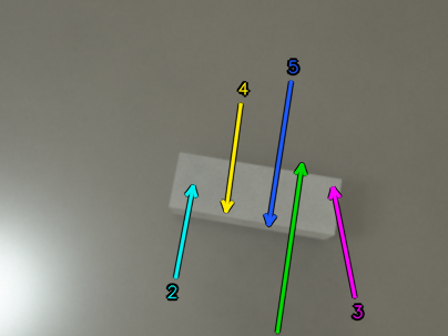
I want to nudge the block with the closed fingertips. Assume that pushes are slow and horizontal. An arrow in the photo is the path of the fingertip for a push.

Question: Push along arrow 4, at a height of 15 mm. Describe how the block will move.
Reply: It slides, and turns counterclockwise by about 45° (seen from above).
